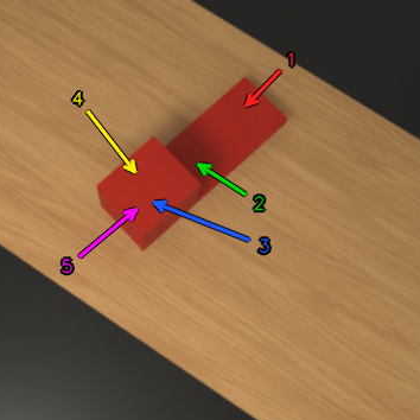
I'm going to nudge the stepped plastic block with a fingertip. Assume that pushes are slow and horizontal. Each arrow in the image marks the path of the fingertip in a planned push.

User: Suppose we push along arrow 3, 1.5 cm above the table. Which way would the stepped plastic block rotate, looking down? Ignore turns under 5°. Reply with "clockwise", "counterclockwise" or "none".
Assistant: clockwise
